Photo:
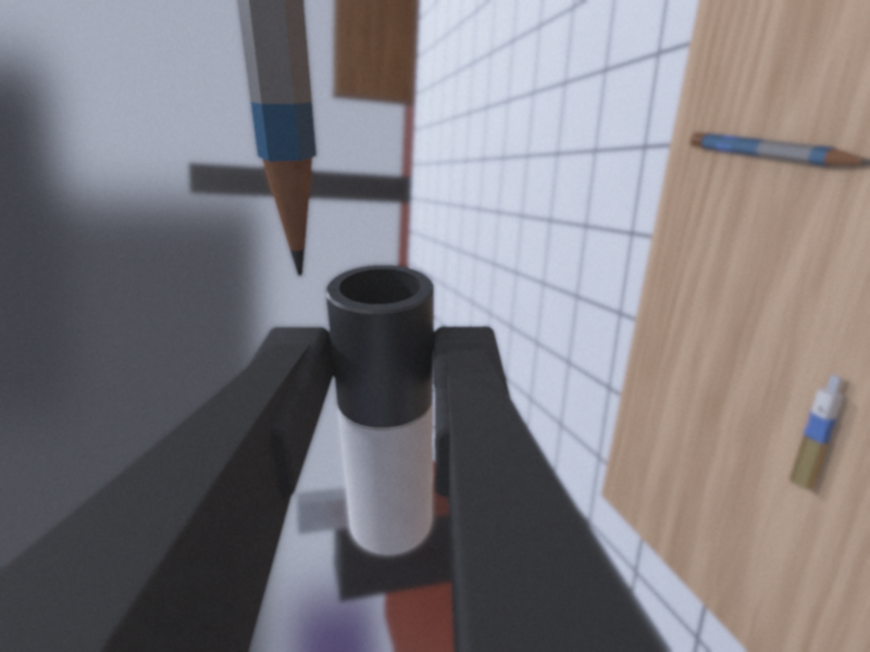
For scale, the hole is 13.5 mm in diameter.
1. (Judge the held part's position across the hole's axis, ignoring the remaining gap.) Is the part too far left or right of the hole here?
left
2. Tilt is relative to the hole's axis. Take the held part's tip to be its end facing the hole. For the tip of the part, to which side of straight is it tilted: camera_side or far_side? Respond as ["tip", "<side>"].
["tip", "camera_side"]
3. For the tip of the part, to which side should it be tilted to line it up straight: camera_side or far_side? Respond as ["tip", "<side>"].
["tip", "far_side"]
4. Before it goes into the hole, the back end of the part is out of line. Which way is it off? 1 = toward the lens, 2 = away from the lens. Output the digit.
2
